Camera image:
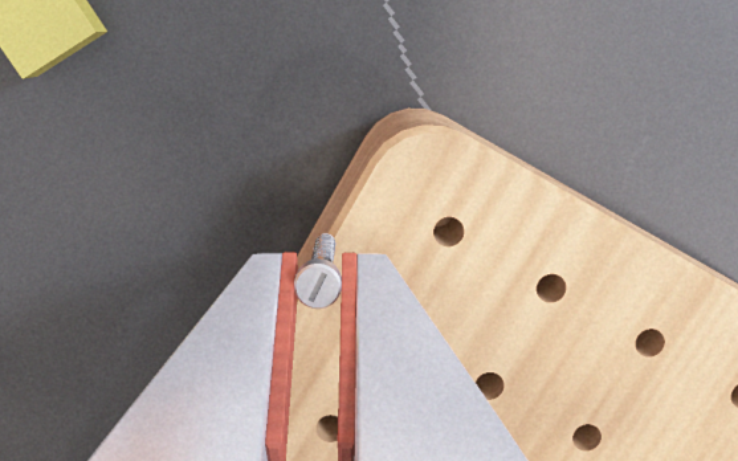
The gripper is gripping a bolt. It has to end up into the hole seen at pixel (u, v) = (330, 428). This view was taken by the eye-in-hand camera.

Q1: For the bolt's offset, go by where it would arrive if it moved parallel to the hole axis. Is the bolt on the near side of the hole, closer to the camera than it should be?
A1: Yes
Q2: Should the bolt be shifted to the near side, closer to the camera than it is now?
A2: No
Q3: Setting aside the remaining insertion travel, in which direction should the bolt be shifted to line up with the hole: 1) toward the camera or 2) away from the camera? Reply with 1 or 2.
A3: 2
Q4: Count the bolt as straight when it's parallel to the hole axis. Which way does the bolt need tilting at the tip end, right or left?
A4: Left
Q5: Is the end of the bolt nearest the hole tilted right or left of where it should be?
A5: right
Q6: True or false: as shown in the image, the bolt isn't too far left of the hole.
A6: False
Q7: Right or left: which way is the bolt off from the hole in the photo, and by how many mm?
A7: Left, 1.9 mm
